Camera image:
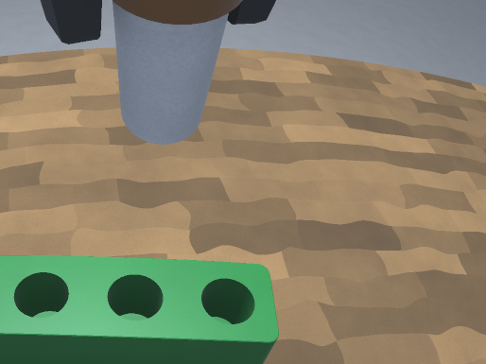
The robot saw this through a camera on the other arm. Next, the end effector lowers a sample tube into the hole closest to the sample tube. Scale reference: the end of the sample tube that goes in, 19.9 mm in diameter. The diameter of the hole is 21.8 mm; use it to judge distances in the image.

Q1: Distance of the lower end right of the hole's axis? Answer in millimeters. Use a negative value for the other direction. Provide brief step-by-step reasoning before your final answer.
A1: Lower end at [161, 110], hole at [135, 296]
Gap along the axis ≈ 91.9 mm
Pushed straight in, it lands at [142, 309]
Its miss has a component of 8.0 px right
Scale that way ≈ 2.58 px/mm
Offset = 8.0 / 2.58 = 3.1 mm
=> +3.1
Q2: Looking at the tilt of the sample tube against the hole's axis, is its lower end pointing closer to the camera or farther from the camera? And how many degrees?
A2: Farther, 28°
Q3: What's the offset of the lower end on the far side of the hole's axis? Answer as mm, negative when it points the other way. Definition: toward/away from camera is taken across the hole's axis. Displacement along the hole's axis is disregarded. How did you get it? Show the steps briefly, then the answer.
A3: Lower end at [161, 110], hole at [135, 296]
Gap along the axis ≈ 91.9 mm
Pushed straight in, it lands at [142, 309]
Its miss has a component of 11.9 px closer to the camera
Scale that way ≈ 2.15 px/mm
Offset = 11.9 / 2.15 = 5.5 mm
=> -5.5
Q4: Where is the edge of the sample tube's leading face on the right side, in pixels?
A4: [197, 113]
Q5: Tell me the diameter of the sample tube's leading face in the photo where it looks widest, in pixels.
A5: 73 px
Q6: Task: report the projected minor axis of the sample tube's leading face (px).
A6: 62 px
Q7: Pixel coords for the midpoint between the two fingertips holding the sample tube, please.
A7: [159, 21]
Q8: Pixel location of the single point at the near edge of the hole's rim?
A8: [133, 320]
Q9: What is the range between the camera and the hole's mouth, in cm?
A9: 20.3 cm
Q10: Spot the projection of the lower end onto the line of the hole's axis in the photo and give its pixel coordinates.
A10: [149, 97]
